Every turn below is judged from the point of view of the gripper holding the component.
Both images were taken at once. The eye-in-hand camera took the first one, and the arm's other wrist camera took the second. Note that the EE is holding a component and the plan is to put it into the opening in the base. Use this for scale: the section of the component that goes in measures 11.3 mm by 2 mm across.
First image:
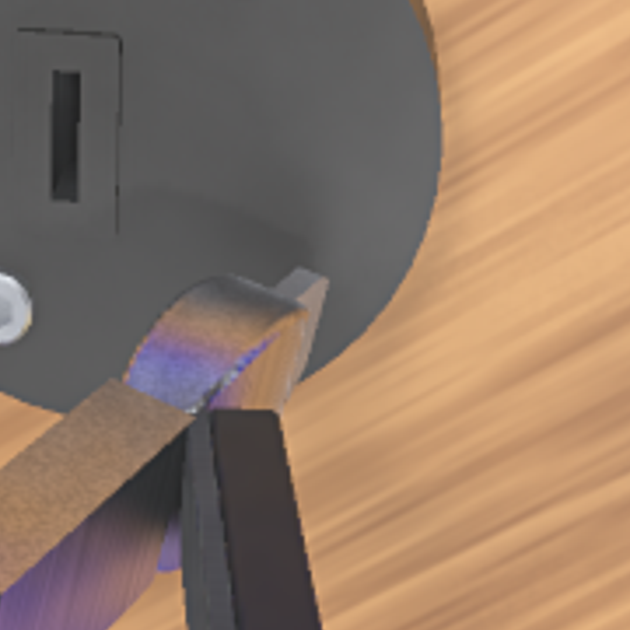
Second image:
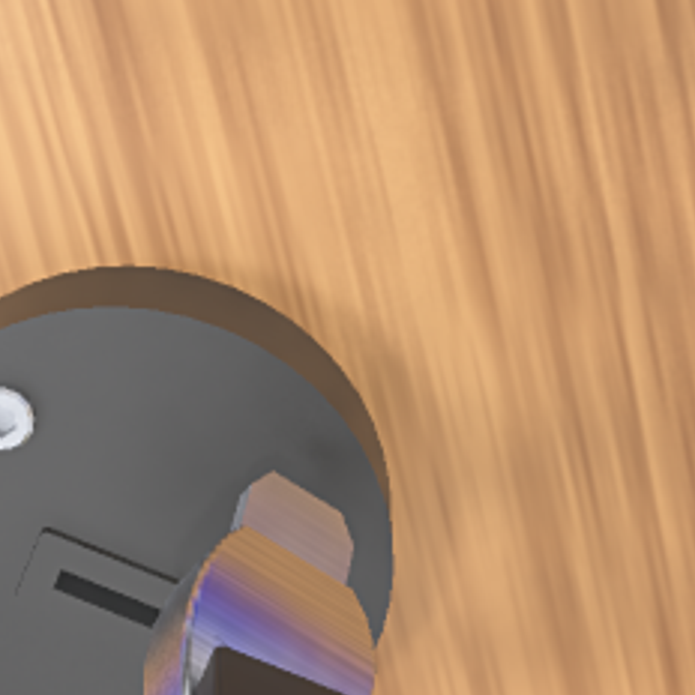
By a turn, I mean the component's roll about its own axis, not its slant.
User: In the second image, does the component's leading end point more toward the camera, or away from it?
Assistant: away
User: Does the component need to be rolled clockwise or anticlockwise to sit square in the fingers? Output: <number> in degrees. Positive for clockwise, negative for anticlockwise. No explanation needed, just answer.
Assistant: -12
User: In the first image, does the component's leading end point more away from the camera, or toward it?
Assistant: away
